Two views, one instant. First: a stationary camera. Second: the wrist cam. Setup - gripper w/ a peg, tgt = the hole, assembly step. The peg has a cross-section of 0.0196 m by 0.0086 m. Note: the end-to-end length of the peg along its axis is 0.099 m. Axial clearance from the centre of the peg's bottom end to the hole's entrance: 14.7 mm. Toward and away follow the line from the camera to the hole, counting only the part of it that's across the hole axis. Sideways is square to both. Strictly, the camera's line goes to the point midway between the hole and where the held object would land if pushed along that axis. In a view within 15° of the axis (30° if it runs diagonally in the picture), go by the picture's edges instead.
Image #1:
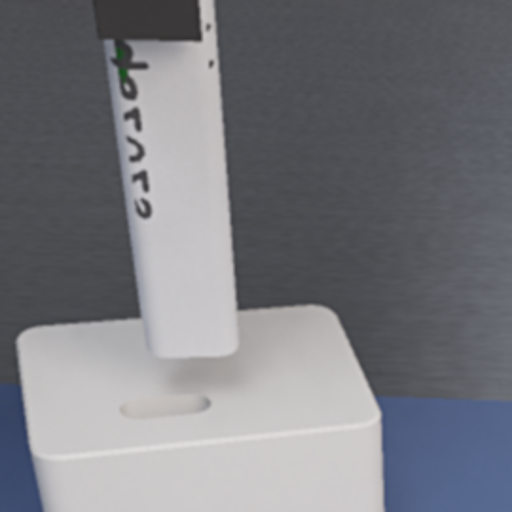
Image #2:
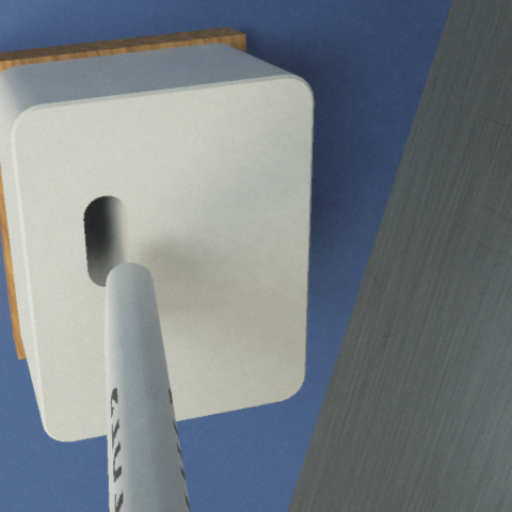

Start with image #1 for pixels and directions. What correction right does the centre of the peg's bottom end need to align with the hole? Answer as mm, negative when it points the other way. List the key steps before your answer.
Leading end at [192, 343], hole at [165, 406]
Gap along the axis ≈ 14.7 mm
Pushed straight in, it lands at [199, 402]
Its miss has a component of 34.3 px right
Scale that way ≈ 4.63 px/mm
Offset = 34.3 / 4.63 = 7.4 mm
=> -7.4
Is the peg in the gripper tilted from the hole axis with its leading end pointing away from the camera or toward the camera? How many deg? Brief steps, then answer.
If it were straight, the peg would be seen about 62° from end-on
It's seen about 51° from end-on
Its tail end leans 62 - 51 = 11° toward the camera, so its leading end points away from the camera
=> away, 11°
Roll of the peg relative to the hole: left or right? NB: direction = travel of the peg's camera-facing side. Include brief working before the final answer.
Across its leading end, its midline runs from [146, 345] to [238, 342]
Matched to the hole, that would run from [146, 347] to [237, 339]
So it's rolled about 5° left
=> left
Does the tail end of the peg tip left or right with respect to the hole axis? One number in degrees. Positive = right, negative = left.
1
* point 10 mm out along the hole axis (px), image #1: [160, 366]
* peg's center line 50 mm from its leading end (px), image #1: [170, 139]
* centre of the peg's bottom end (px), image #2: [128, 310]
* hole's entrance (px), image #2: [107, 242]
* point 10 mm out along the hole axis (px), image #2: [119, 263]
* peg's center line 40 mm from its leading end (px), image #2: [141, 455]
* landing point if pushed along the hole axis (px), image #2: [110, 275]
